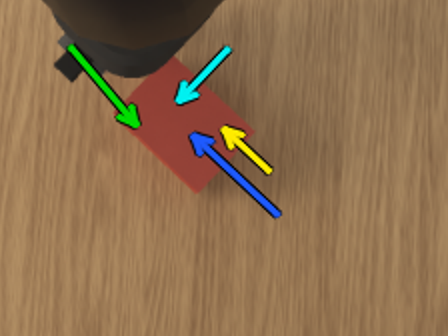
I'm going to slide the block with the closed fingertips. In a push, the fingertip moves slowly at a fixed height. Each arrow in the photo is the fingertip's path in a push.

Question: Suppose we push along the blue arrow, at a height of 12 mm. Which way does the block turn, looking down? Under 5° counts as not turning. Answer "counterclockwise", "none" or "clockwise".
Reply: none
